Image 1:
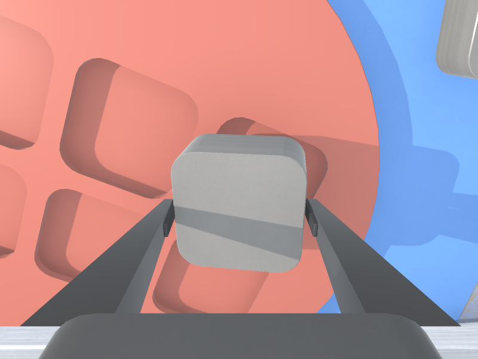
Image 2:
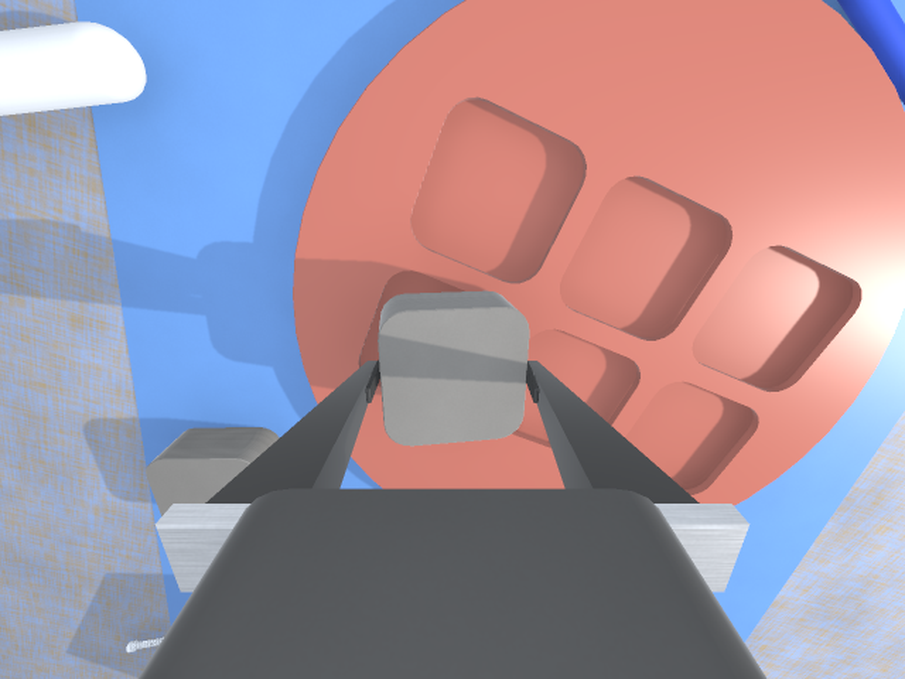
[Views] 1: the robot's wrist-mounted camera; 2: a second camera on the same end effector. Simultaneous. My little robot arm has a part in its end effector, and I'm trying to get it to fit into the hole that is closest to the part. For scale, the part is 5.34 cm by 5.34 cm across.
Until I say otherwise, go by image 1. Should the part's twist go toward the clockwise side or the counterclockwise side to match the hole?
clockwise
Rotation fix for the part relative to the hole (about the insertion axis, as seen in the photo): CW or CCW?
CW
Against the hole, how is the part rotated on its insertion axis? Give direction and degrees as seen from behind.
Anticlockwise 22.7°
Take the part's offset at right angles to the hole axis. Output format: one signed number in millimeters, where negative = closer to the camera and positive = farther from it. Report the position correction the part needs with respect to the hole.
1.2
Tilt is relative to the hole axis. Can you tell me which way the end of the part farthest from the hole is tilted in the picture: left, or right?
Left
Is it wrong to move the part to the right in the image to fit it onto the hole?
No
